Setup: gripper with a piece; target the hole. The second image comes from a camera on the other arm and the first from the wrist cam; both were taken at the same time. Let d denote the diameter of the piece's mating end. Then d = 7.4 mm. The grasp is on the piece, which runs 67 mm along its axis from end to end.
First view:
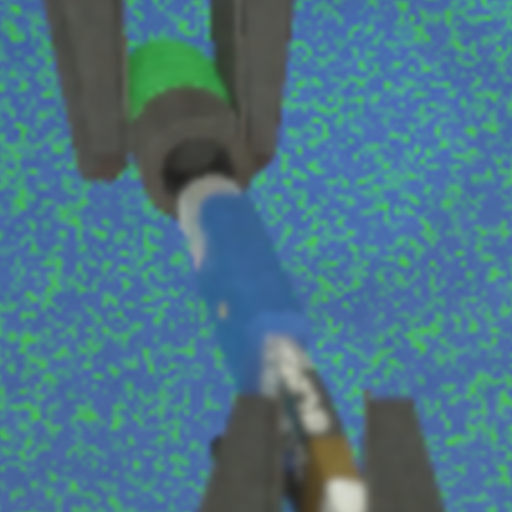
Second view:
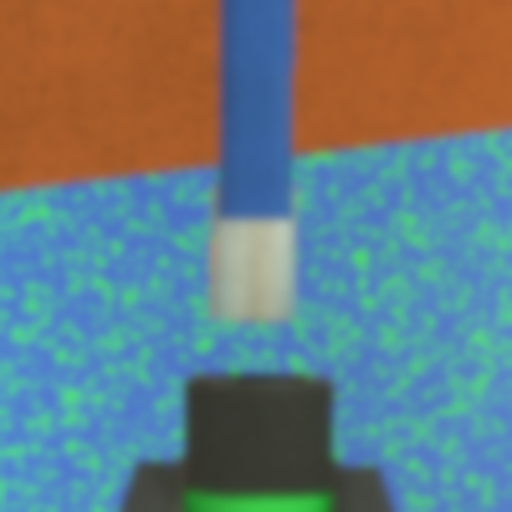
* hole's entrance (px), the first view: (198, 172)
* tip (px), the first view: (210, 206)
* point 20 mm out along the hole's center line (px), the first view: (230, 254)
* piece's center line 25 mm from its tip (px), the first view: (254, 315)
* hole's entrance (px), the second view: (260, 377)
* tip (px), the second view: (253, 320)
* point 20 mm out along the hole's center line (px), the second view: (264, 138)
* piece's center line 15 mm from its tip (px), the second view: (255, 142)
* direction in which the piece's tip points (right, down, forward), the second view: [-0.02, 0.99, 0.14]
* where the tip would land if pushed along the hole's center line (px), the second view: (252, 375)
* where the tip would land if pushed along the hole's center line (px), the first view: (203, 187)

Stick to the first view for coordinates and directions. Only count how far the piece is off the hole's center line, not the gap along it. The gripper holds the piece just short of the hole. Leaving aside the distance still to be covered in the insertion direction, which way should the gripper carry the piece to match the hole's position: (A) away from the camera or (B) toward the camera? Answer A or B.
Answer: B
